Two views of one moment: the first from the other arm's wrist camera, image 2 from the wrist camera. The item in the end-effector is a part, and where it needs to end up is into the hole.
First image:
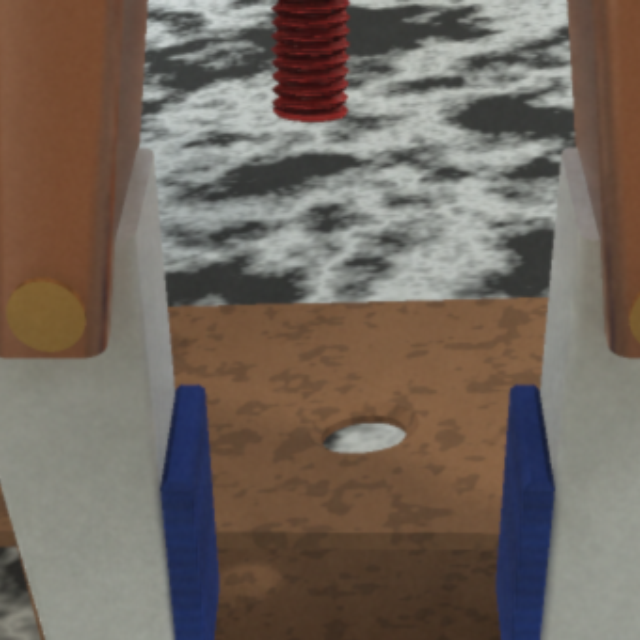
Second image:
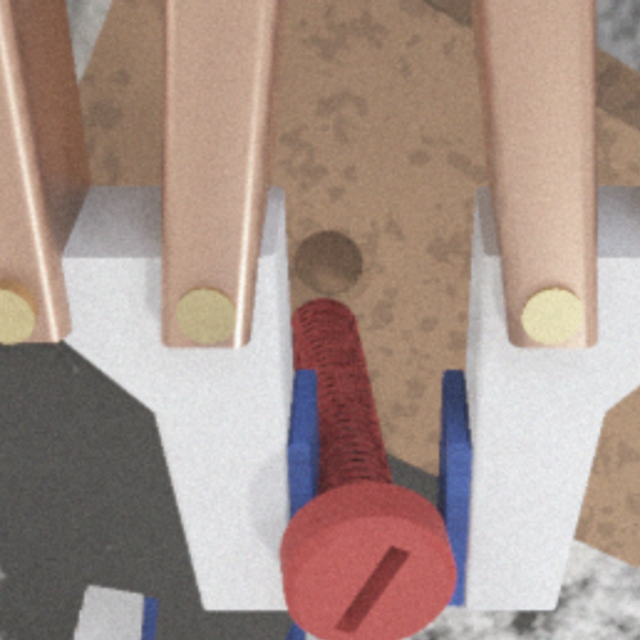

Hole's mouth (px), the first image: (362, 426)
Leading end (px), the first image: (310, 113)
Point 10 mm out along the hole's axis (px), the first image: (353, 342)
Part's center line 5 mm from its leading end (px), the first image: (310, 63)
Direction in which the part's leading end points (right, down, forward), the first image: [-0.02, 0.84, 0.54]
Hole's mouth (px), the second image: (328, 266)
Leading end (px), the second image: (322, 327)
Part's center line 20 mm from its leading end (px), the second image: (341, 428)
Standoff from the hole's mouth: 31.9 mm
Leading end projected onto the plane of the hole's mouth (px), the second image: (330, 204)
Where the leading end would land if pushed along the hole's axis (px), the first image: (342, 395)
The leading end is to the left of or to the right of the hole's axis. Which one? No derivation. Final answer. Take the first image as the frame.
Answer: Left
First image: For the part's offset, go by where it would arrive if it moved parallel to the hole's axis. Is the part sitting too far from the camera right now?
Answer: Yes
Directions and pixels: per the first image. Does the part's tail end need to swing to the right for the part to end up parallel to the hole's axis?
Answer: No
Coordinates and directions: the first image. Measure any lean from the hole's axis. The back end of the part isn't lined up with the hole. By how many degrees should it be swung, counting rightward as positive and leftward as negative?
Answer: -7°
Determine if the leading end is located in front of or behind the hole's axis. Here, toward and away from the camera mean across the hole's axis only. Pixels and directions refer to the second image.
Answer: In front
